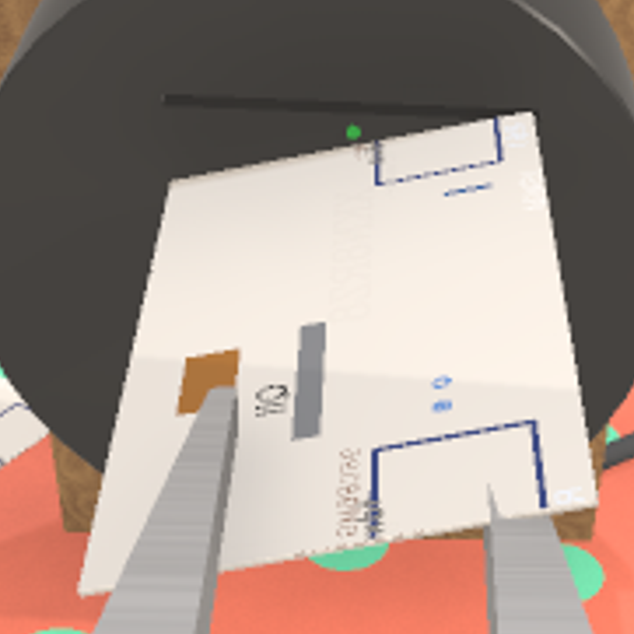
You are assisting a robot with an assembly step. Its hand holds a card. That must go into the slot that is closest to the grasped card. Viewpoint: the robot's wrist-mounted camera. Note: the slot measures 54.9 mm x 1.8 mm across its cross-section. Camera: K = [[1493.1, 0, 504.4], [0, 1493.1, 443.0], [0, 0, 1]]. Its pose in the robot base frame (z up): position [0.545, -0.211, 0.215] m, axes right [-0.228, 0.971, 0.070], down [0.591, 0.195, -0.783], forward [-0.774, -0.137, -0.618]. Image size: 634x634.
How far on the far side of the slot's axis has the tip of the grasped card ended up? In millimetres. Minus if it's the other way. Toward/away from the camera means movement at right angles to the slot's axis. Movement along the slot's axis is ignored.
+5.0
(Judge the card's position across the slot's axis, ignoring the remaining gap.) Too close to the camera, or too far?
Too far.
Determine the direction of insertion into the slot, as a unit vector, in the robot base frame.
[-0.96, -0.28, 0.00]
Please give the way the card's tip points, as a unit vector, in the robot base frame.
[-0.96, -0.29, 0.01]
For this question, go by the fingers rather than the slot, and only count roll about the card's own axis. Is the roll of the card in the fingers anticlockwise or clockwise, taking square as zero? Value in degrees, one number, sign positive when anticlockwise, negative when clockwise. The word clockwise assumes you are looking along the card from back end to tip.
+14.2
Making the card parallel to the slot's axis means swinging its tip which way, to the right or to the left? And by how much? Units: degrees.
Right, 0.6°
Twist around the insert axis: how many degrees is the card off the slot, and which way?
14.2°, counterclockwise
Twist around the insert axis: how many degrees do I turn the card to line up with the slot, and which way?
14.2°, clockwise
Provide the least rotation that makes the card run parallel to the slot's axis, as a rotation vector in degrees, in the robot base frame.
[0, 0, -1]
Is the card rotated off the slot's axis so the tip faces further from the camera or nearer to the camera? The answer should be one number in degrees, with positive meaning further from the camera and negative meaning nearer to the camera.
-0.3
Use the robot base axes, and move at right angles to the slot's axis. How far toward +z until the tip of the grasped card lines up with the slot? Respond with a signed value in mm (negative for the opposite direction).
+5.0
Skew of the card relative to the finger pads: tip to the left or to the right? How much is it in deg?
Left, 0.9°
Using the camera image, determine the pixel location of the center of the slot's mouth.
(353, 108)
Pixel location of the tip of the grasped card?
(351, 148)
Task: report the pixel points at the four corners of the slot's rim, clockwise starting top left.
(165, 94), (538, 109), (537, 121), (166, 106)
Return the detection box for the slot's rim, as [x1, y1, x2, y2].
[165, 94, 538, 121]
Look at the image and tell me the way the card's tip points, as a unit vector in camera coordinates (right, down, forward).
[-0.06, -0.63, 0.78]
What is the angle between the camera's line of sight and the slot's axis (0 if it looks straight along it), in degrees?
25.9°
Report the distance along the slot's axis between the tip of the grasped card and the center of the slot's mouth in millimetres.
3.0 mm
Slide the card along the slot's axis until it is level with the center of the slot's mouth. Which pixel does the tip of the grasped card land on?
(351, 139)
